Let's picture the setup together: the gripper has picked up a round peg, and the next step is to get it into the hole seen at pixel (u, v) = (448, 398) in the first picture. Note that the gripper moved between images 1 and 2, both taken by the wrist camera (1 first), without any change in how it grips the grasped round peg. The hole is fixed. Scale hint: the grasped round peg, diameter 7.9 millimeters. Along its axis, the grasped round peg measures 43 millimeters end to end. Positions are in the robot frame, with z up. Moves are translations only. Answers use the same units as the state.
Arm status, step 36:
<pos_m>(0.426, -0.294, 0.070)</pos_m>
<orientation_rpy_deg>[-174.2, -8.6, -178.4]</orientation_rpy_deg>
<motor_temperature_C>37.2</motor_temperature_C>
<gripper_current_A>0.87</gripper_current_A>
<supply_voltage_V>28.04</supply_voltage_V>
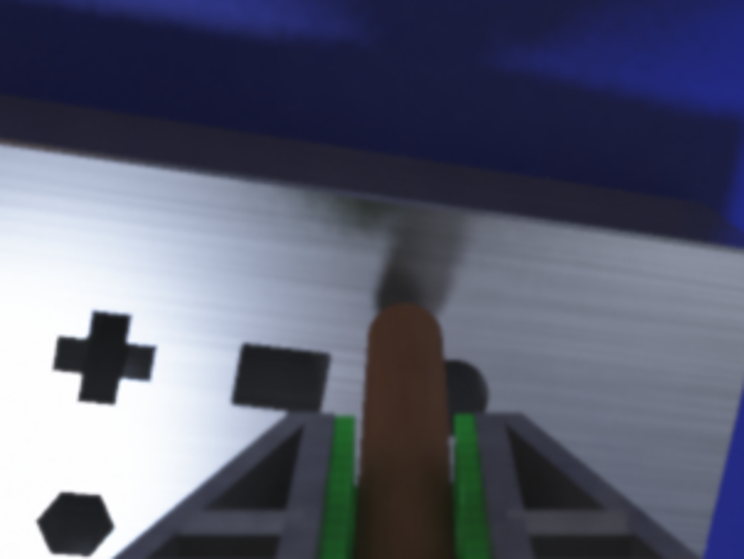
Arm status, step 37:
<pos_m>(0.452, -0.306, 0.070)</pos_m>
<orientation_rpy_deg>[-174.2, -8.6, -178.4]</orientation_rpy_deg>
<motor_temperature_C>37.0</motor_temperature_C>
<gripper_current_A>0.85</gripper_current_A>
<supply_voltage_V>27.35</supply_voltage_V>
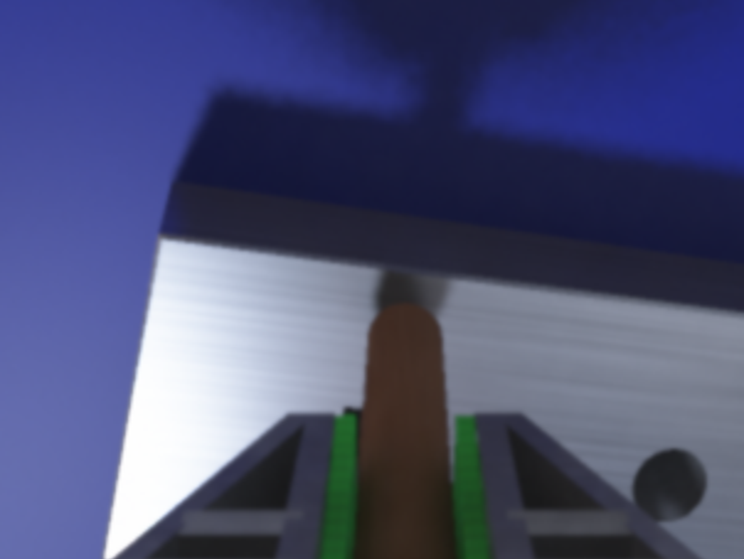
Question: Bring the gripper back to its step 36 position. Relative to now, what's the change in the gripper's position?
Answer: (-0.026, 0.012, 0.000)

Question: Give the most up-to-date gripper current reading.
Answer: 0.85 A
